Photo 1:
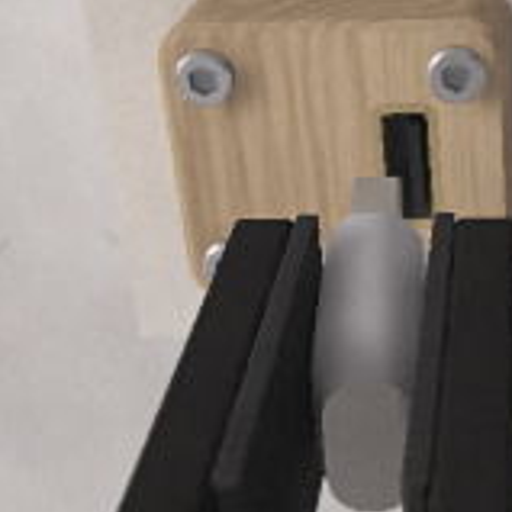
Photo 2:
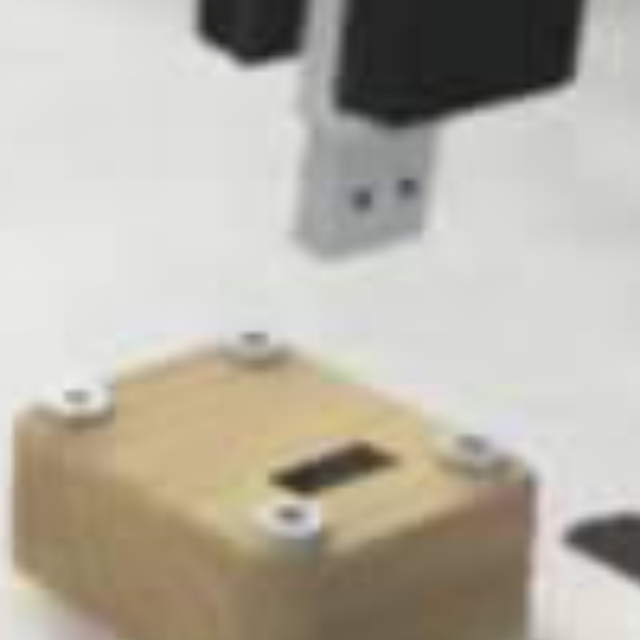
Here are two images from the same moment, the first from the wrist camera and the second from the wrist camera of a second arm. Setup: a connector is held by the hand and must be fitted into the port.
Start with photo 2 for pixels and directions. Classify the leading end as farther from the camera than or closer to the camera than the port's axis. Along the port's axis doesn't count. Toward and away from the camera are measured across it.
Farther
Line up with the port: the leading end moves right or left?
Left
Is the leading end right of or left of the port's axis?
Right
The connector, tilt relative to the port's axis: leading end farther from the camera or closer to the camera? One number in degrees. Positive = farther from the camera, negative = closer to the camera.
5
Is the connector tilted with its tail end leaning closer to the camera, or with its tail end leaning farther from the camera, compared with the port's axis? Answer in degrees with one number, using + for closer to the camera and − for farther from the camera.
5
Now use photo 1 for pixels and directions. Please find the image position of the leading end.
(379, 233)
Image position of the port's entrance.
(407, 167)
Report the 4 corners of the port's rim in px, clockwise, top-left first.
(379, 113), (426, 112), (434, 219), (388, 219)
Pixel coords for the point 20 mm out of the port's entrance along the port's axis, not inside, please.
(383, 243)
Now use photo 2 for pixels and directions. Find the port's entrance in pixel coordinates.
(333, 470)
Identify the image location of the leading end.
(357, 241)
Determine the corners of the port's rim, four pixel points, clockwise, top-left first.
(260, 478), (361, 440), (404, 462), (302, 501)
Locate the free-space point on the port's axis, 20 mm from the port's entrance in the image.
(344, 257)
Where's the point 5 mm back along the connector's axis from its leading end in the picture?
(365, 189)
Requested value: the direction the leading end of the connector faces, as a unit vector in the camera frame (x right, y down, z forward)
[-0.06, 0.94, 0.34]
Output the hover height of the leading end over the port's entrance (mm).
21 mm
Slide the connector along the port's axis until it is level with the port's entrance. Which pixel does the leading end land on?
(345, 465)
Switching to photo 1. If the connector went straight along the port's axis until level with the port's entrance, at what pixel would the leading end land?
(405, 153)
